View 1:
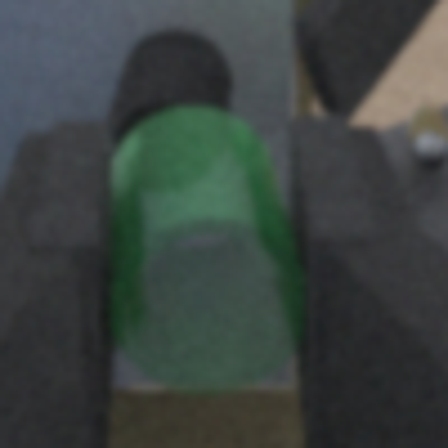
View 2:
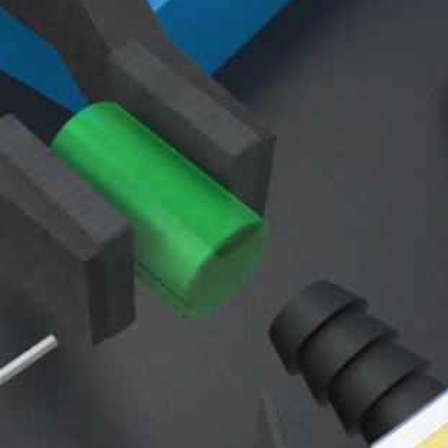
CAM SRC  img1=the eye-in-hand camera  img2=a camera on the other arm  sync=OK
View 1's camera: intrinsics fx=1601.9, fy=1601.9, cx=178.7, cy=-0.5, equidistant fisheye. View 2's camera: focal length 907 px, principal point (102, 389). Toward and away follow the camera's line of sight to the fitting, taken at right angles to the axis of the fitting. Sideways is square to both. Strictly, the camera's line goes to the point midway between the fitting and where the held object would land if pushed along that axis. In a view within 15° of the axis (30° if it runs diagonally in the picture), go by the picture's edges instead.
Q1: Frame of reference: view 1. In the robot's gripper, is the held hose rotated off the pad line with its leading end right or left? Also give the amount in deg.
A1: left, 2.8°

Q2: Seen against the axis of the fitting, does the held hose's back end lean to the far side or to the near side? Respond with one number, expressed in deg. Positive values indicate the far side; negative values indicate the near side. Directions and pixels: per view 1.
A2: -1.2

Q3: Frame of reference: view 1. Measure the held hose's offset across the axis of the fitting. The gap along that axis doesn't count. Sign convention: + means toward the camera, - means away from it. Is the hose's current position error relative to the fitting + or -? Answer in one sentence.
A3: The error is +.

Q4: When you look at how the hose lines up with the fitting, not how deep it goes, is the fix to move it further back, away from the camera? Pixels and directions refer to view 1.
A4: Yes

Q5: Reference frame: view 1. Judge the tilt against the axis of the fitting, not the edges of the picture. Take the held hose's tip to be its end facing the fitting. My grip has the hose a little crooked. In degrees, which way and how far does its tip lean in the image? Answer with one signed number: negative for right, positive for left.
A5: 6.0°

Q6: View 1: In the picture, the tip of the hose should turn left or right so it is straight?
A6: right
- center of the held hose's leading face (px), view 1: (192, 184)
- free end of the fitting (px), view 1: (163, 148)
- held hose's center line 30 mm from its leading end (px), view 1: (207, 290)
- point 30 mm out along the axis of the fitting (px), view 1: (143, 242)
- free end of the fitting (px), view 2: (299, 310)
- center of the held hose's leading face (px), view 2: (226, 271)
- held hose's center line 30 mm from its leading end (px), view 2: (101, 167)
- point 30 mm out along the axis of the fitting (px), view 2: (180, 191)
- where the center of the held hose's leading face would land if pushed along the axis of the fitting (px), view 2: (277, 324)
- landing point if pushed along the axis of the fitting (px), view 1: (197, 148)

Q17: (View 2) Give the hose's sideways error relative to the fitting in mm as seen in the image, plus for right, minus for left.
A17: -3.9 mm
